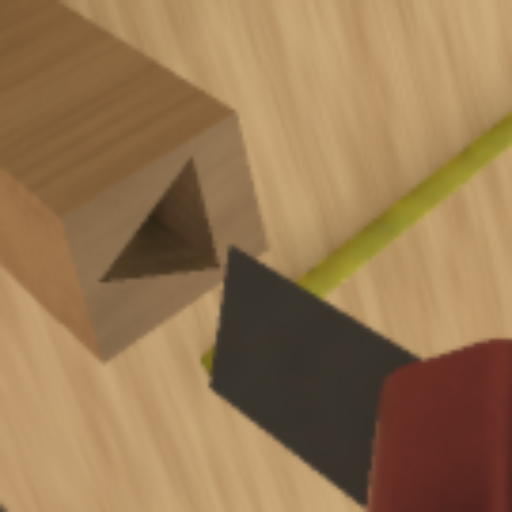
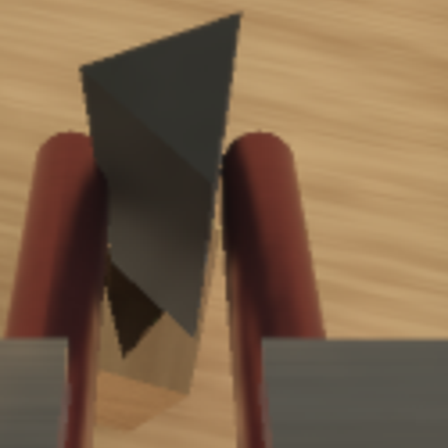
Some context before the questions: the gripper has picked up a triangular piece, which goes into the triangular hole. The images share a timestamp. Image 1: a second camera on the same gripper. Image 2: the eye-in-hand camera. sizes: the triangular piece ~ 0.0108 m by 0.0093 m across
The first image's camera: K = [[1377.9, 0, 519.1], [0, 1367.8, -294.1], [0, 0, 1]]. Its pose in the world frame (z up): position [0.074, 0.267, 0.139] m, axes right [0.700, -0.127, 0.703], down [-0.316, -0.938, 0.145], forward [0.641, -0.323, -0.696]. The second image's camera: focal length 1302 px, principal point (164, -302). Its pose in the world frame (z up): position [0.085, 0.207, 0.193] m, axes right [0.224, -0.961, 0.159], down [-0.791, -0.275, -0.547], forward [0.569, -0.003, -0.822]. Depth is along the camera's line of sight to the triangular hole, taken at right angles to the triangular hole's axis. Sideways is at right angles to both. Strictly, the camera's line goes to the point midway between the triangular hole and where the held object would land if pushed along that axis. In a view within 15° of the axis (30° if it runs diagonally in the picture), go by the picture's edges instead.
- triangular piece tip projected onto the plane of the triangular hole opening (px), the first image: (178, 250)

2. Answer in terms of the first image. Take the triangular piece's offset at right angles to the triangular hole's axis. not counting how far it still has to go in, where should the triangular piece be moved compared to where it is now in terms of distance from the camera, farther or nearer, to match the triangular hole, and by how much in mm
nearer, 2 mm

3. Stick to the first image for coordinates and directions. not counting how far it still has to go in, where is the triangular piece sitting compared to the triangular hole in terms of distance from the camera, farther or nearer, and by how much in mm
farther, 2 mm
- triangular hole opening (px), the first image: (171, 235)

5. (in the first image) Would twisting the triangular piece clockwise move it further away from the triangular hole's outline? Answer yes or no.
No

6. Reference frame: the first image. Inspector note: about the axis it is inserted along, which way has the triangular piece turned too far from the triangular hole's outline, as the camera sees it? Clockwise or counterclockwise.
counterclockwise
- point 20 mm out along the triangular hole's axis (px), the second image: (169, 253)

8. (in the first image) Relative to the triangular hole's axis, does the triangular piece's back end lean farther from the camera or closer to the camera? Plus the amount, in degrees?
closer, 9 deg

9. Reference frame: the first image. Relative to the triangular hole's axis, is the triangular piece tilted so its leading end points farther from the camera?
yes
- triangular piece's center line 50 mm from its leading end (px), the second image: (177, 126)
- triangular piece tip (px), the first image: (254, 310)
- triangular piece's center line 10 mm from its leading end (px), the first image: (324, 356)
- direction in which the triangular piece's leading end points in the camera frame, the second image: [0.00, 0.56, 0.83]
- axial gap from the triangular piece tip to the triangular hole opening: 11 mm
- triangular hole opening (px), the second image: (139, 291)
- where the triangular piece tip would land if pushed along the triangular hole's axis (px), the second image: (155, 293)
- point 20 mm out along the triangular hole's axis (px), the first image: (316, 347)
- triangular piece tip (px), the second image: (173, 273)

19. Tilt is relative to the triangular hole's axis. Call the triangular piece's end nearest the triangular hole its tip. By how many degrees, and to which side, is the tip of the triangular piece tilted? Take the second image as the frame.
9° to the right

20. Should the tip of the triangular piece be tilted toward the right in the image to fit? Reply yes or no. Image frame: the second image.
no

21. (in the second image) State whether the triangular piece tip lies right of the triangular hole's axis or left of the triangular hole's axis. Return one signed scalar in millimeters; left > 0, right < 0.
-2
